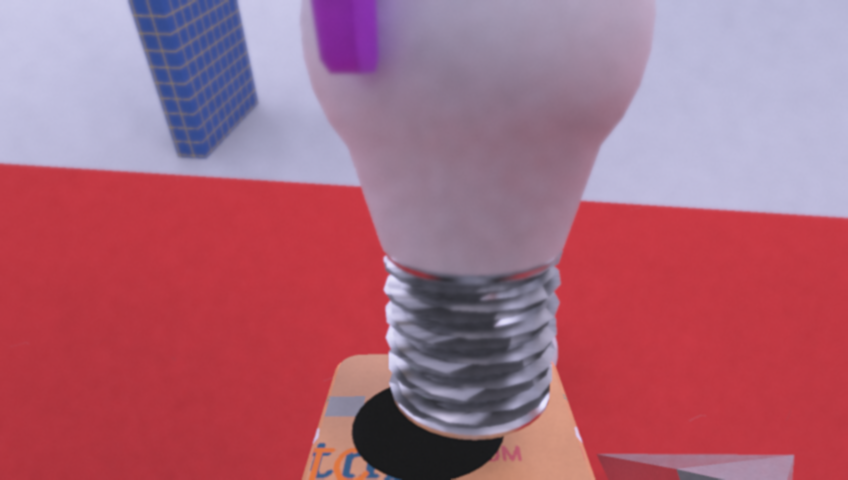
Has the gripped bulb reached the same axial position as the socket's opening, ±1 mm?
no
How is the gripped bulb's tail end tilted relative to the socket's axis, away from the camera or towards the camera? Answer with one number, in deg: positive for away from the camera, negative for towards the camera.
0
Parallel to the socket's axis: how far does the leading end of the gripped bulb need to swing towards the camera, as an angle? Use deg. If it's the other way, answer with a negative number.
0
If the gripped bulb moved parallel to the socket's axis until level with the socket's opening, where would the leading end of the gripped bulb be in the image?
(470, 439)
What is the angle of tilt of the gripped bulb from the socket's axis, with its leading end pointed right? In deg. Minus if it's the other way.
0
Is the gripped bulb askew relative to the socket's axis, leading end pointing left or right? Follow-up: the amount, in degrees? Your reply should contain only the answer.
0°
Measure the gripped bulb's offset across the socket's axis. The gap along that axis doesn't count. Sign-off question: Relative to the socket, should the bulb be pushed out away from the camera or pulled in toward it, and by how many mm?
Out away from the camera, 4.0 mm
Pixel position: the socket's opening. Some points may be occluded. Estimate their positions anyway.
(428, 424)
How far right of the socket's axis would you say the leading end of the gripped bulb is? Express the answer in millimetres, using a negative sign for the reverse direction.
7.1
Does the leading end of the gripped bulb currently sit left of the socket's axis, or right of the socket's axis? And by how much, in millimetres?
right, 7.1 mm
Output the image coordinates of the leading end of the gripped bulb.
(470, 388)
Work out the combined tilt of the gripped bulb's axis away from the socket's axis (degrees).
0°
